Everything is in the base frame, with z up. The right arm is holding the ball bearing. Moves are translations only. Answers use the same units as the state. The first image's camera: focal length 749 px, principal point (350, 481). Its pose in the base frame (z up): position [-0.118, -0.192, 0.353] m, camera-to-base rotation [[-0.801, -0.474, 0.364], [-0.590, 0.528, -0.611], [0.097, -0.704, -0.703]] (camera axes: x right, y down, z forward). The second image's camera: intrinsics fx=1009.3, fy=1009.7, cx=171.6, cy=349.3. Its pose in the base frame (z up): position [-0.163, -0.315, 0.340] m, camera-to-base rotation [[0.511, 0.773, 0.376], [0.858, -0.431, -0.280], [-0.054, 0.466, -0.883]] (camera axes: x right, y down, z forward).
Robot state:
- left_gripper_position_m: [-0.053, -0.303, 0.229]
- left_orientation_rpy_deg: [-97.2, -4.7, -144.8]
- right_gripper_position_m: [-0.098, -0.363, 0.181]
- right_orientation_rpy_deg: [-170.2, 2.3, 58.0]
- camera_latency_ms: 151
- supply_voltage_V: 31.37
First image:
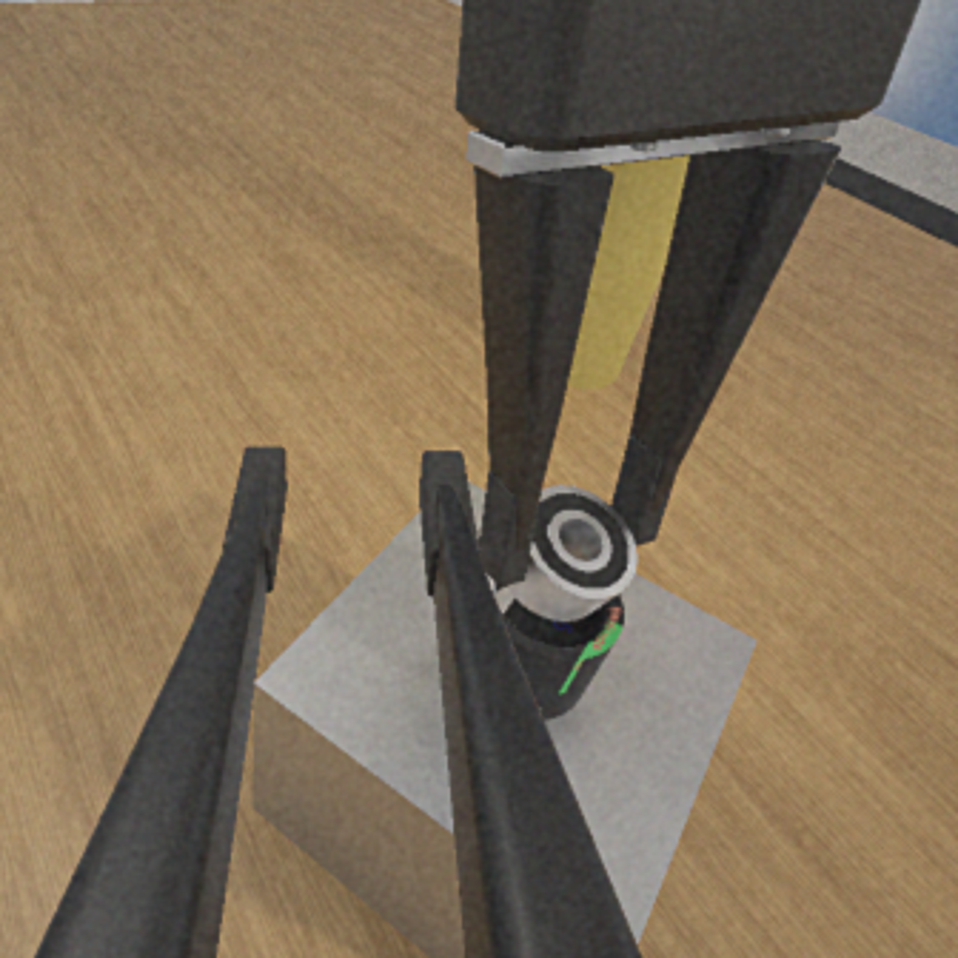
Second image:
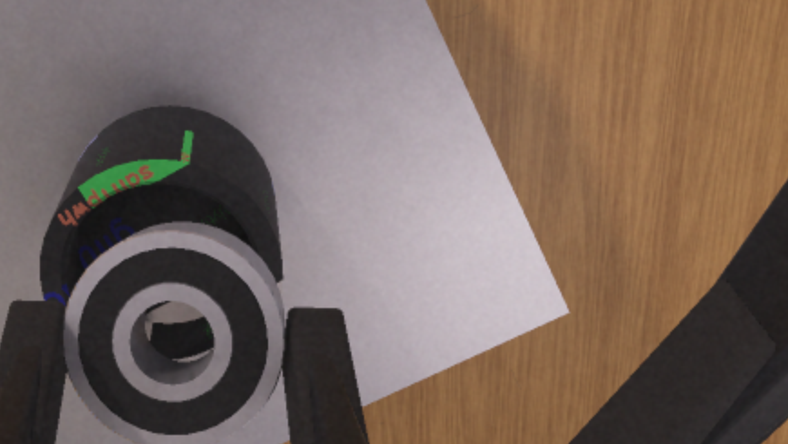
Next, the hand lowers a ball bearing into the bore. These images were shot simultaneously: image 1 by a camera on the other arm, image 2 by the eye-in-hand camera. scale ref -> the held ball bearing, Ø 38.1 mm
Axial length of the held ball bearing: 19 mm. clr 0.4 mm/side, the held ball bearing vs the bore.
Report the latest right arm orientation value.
[-170.2, 2.3, 58.0]

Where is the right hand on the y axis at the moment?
-0.363
